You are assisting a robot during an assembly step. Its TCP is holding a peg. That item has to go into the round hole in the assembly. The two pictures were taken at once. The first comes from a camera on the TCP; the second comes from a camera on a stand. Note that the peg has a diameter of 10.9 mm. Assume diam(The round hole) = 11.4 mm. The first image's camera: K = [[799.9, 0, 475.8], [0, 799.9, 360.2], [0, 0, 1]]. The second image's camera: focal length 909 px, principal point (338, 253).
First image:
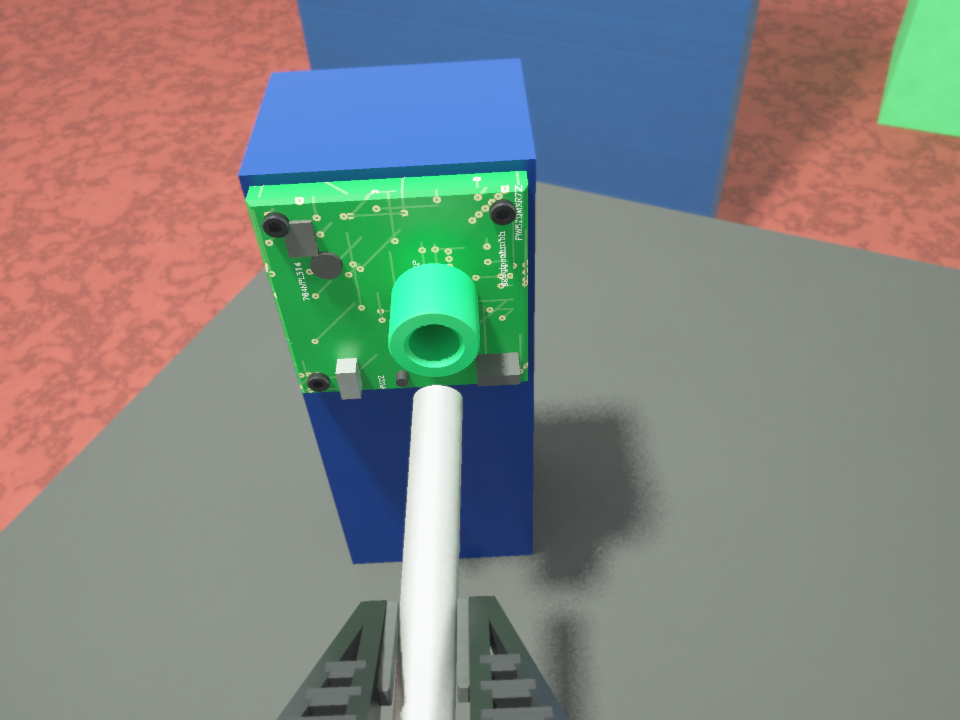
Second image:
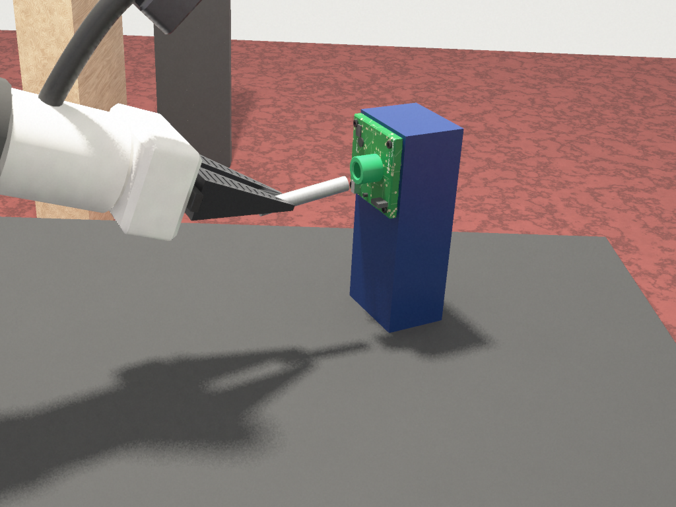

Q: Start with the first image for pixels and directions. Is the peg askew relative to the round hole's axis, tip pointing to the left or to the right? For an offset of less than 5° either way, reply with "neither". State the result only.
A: neither

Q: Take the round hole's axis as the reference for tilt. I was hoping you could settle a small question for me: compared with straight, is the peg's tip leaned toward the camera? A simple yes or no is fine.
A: Yes

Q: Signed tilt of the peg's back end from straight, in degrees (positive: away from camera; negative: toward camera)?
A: +9°

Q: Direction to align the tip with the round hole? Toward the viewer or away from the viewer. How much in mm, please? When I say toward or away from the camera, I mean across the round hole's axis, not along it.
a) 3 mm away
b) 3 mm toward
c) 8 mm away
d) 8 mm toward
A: d

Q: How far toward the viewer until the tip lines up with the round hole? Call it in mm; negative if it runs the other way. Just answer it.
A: 8
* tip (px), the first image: (438, 399)
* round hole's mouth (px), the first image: (434, 346)
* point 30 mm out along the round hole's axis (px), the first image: (433, 454)
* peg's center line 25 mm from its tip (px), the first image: (433, 502)
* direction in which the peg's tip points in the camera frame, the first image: [0.01, -0.81, 0.59]
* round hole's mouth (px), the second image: (356, 170)
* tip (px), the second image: (345, 183)
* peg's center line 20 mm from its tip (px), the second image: (320, 190)
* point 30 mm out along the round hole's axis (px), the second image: (318, 176)
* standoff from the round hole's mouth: 8 mm
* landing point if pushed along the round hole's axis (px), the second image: (355, 181)
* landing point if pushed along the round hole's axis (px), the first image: (438, 373)

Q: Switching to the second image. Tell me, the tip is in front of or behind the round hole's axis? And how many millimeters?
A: behind, 3 mm

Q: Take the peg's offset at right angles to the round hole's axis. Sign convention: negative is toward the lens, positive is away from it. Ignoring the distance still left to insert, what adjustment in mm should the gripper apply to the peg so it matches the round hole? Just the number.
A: -3
